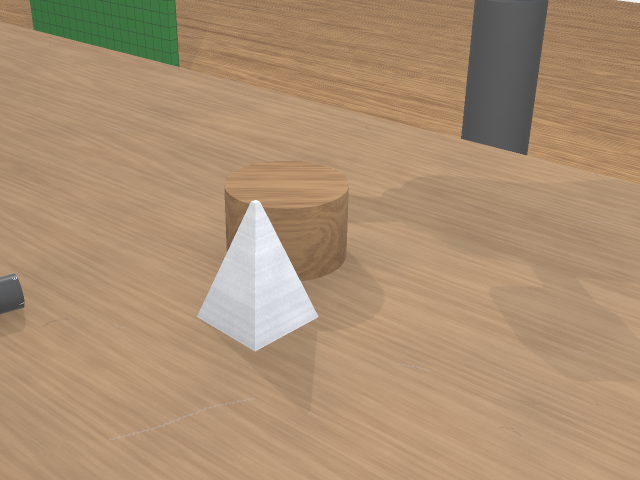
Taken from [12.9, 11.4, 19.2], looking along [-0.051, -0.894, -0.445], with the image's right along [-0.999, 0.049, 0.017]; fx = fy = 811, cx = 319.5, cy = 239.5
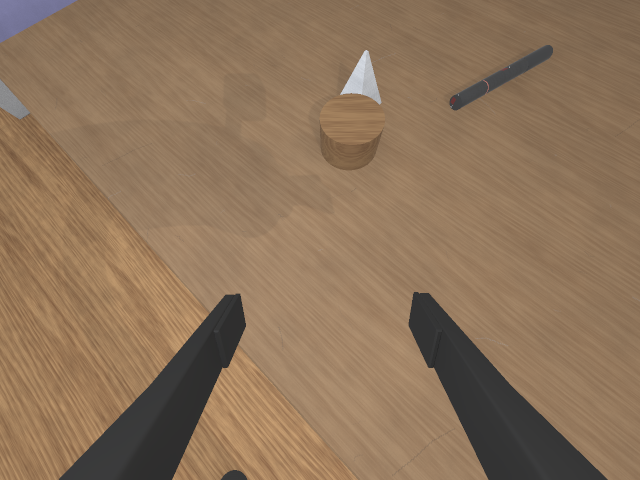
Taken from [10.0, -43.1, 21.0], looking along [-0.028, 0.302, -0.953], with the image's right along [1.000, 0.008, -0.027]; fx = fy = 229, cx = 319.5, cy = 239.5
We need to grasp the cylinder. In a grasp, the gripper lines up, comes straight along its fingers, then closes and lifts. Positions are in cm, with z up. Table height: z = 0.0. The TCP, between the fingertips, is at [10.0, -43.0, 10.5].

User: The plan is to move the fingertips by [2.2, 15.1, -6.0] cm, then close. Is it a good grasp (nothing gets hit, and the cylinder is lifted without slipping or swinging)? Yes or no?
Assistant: No
